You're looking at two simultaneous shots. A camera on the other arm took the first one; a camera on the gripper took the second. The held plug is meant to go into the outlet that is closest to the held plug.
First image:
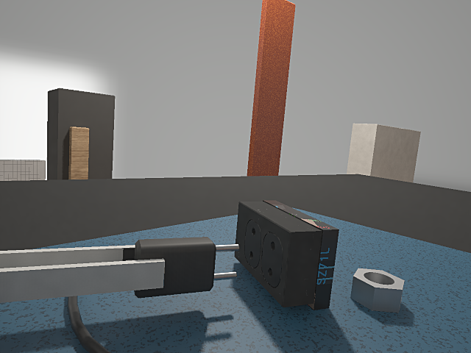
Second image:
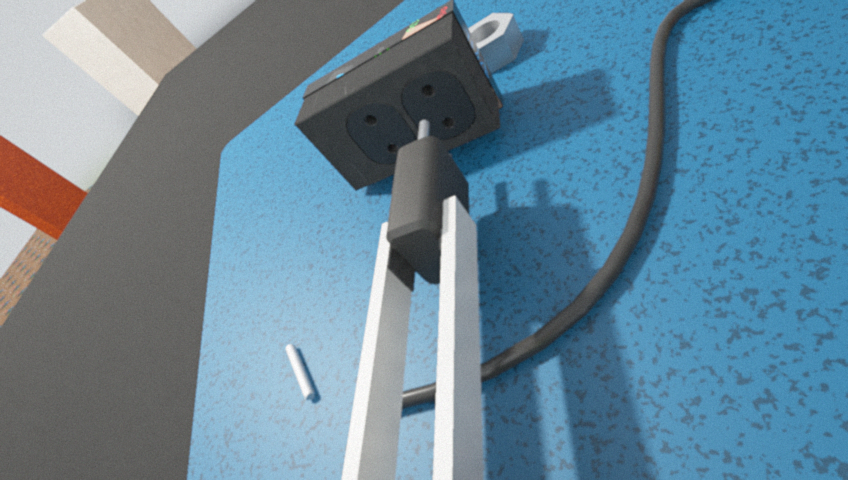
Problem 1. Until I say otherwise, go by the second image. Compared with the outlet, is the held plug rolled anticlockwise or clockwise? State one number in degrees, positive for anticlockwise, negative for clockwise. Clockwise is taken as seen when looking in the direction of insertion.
0
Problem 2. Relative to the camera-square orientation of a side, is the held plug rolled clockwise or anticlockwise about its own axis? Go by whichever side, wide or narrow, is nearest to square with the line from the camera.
Anticlockwise
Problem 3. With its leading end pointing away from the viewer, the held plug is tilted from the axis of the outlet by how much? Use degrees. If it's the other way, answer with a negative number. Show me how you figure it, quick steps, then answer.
Leading end at (436, 140)
50 mm back along its center line: (431, 226)
If it were straight, that would be at (430, 226)
The difference has a component of 0.1 px toward the viewer
At about 1.94 px/mm, that's 0.1 / 1.94 = 0.1 mm
Its back end leans asin(0.1 / 50) = 0° that way
Answer: 0
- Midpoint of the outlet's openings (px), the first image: (271, 259)
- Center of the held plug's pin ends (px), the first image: (237, 261)
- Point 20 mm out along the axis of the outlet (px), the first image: (244, 261)
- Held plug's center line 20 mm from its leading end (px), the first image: (208, 263)
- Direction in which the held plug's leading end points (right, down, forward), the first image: [0.93, 0.03, 0.37]
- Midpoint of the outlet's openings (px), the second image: (438, 107)
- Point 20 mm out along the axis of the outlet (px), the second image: (437, 133)
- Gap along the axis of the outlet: 25.2 mm
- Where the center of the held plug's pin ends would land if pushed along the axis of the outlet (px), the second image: (438, 107)
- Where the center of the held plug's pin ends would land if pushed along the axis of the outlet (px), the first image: (271, 259)
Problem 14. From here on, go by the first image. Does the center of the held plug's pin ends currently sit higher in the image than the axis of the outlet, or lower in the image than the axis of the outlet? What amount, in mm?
0.1 mm higher
